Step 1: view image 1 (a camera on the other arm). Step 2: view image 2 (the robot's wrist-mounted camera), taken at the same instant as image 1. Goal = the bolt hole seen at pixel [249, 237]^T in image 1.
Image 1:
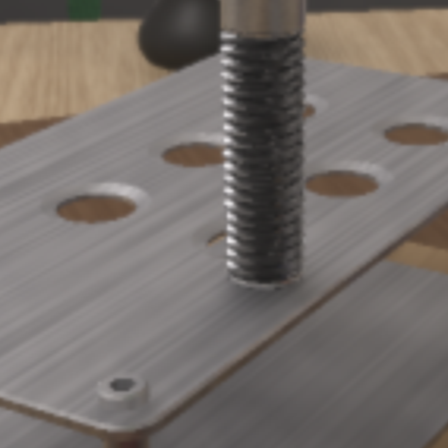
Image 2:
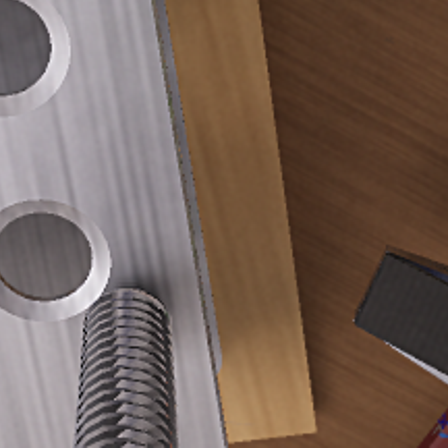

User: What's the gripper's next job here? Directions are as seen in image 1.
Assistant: Shift the gripped bolt 1.9 mm left and 11.9 mm to the far side. Then push it straight in.
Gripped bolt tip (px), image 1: (265, 273)
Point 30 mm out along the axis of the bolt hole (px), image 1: (244, 12)
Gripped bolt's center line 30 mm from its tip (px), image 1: (263, 36)
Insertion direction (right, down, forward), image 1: [-0.01, 0.92, 0.39]
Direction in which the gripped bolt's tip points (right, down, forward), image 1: [-0.02, 0.92, 0.39]
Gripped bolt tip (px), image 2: (127, 324)
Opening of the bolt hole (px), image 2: (41, 261)
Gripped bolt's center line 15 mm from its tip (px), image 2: (125, 422)
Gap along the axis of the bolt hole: 0.2 mm
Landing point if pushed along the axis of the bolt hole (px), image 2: (127, 323)
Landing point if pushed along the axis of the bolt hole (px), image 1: (265, 275)
